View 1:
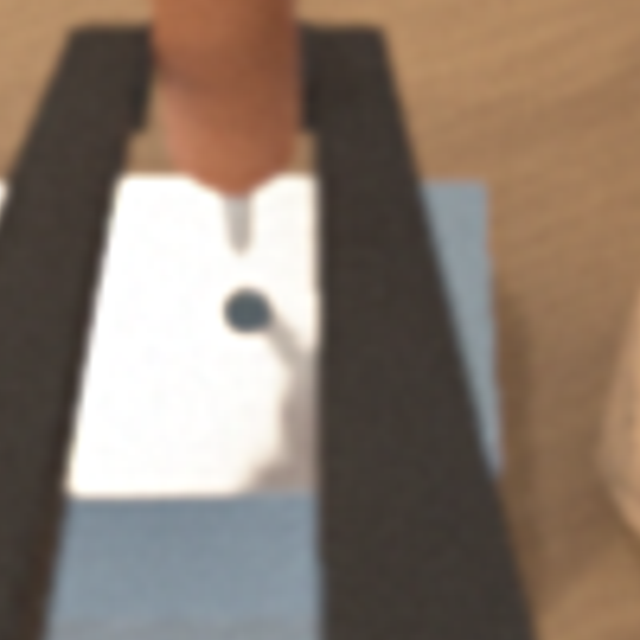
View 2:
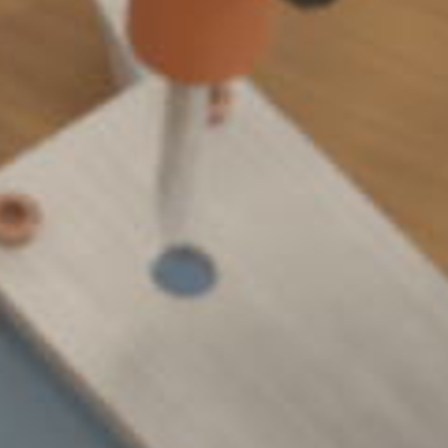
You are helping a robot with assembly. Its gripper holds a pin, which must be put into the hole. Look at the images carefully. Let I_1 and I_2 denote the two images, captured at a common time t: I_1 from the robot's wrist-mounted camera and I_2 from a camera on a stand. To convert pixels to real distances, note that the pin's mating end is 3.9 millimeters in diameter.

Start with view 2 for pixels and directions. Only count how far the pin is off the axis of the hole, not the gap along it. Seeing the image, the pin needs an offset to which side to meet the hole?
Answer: The right

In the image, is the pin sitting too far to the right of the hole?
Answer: No

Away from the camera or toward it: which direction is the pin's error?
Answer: Toward the camera.

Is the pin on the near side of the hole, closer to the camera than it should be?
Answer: Yes

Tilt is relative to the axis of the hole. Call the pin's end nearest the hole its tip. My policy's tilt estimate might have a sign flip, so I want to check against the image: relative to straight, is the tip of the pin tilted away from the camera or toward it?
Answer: The tip is tilted toward the camera.

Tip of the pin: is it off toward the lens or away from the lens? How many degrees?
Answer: Toward the lens, 2°

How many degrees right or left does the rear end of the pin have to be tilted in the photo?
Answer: 2° right.

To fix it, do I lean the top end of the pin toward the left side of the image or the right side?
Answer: Right side
